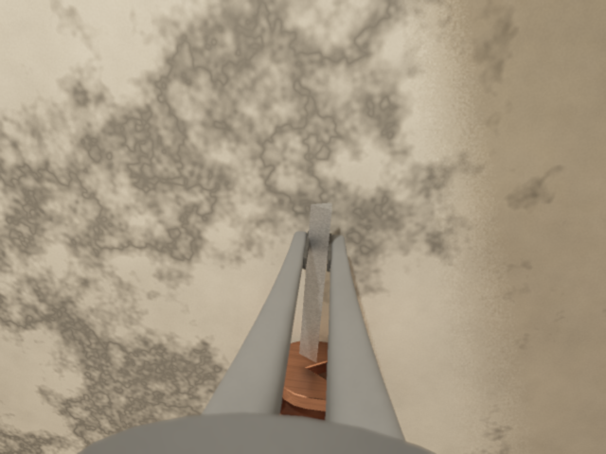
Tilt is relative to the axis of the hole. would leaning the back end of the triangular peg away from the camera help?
no
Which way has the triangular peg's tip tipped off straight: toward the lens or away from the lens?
Toward the lens, by 3°.
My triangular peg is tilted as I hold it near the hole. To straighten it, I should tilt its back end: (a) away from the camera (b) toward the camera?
b
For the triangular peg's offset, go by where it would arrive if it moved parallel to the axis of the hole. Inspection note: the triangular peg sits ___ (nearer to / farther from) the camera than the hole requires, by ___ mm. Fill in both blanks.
Farther from, 3.0 mm
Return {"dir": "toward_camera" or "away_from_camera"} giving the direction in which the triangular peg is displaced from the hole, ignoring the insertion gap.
{"dir": "away_from_camera"}
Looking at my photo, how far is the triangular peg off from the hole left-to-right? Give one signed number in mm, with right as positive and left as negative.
-6.5 mm
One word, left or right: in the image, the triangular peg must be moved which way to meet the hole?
right
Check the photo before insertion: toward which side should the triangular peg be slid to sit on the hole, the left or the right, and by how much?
The right, 6.5 mm
